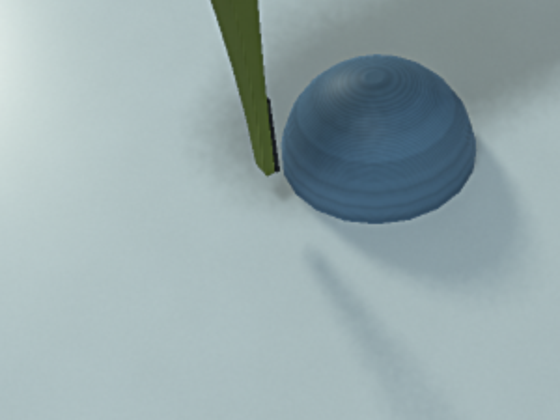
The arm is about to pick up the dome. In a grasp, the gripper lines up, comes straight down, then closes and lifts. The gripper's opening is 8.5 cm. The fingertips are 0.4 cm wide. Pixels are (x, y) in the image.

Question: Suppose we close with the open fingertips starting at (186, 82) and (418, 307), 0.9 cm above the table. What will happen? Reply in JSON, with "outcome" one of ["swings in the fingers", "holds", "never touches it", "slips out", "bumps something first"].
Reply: {"outcome": "never touches it"}
